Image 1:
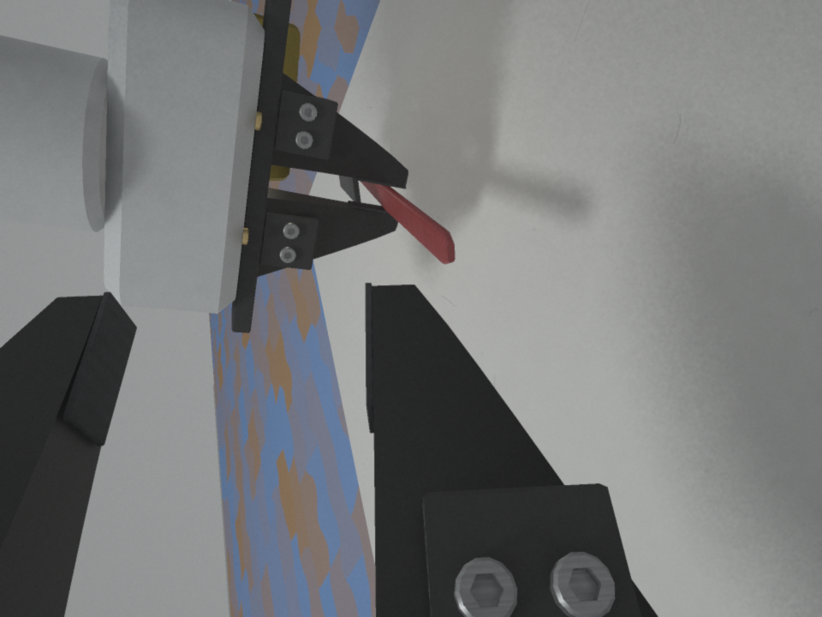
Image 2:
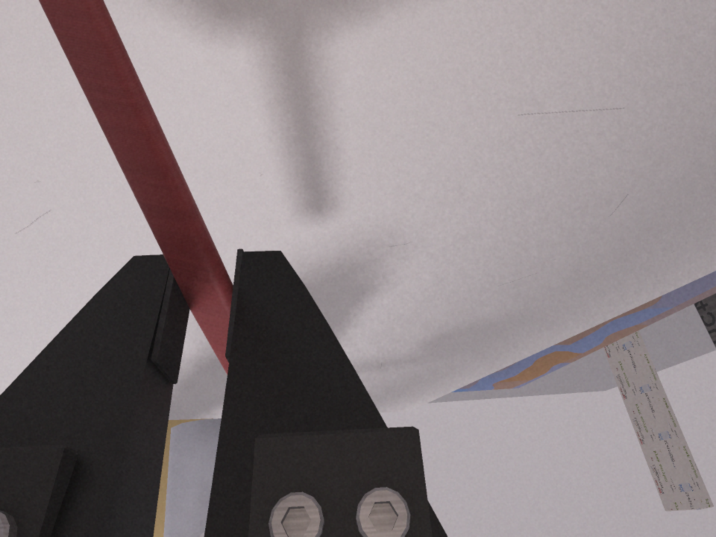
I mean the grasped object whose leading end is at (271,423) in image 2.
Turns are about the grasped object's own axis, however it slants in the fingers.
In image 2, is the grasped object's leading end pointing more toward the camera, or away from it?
Away

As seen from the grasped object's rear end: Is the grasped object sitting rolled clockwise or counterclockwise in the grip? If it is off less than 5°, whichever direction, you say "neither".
Clockwise

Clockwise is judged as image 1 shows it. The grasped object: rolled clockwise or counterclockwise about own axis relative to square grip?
Counterclockwise

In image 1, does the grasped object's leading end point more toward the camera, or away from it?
Toward

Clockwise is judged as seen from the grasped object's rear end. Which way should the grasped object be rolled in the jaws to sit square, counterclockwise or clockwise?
Counterclockwise
